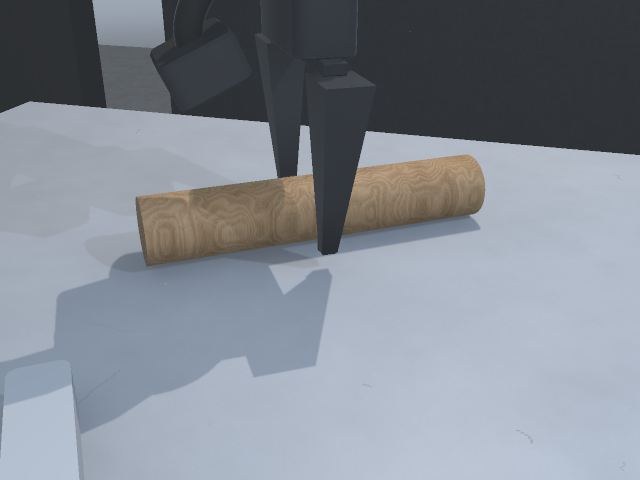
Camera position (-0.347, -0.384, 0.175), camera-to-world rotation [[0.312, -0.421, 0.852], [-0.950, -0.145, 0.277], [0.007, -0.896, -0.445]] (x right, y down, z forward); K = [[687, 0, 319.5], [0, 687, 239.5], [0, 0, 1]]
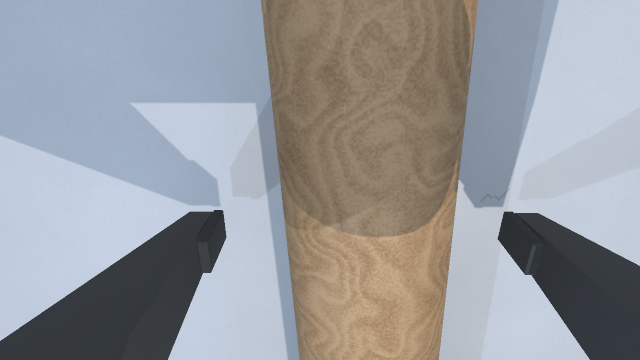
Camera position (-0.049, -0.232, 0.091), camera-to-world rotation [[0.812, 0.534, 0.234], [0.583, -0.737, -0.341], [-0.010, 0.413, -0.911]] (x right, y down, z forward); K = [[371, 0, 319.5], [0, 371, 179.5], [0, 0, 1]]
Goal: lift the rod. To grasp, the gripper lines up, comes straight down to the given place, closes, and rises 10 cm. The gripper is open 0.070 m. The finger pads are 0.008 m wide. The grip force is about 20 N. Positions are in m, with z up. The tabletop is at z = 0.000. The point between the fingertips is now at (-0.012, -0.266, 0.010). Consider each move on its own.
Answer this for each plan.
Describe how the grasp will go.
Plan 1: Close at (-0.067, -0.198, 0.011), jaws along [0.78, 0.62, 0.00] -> It's held firmly, and lifts cleanly.
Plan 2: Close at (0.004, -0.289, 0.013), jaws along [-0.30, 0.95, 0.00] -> A finger hits the rod on the way in.
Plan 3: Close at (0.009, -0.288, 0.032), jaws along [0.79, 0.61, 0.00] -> It slips out of the fingers as they lift.
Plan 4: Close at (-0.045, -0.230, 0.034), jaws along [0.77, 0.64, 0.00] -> It slips out of the fingers as they lift.
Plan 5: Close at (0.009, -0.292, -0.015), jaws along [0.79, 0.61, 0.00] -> A finger hits the table on the way in.
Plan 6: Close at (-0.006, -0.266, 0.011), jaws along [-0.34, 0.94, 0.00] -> A finger hits the rod on the way in.
